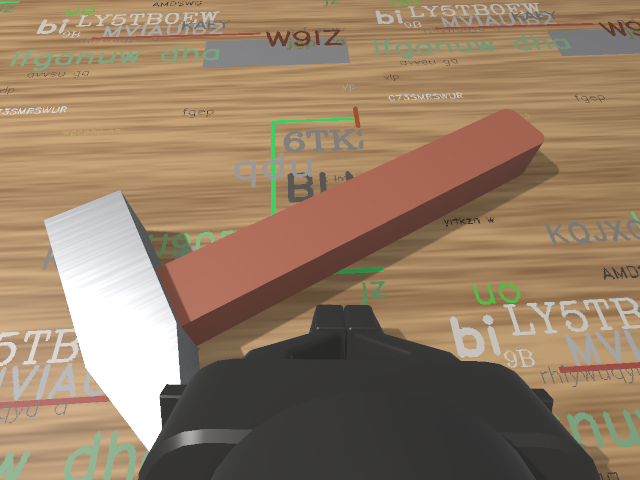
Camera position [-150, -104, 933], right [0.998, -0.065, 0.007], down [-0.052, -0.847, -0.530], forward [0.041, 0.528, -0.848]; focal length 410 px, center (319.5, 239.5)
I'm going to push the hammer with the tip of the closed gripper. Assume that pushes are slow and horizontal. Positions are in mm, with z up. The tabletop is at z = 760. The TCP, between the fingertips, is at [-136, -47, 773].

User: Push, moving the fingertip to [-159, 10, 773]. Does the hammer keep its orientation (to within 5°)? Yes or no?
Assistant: No

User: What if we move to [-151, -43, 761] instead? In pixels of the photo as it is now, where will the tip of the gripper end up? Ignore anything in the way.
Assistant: [306, 329]

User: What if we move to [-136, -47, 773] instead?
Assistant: [343, 328]
